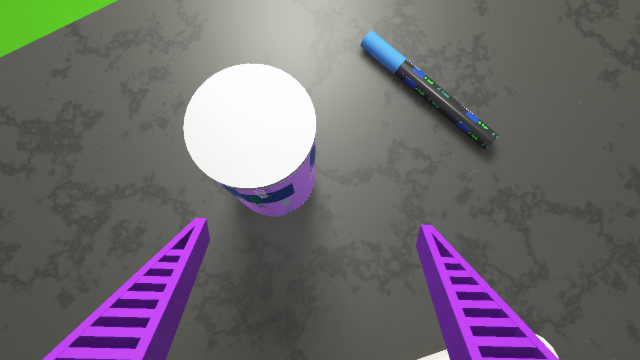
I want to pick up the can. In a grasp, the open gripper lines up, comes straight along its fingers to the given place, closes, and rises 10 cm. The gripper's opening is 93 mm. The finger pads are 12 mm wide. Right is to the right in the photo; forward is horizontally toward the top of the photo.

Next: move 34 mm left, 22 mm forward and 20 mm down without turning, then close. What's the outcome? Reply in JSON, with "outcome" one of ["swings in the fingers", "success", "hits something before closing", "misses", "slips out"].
{"outcome": "slips out"}
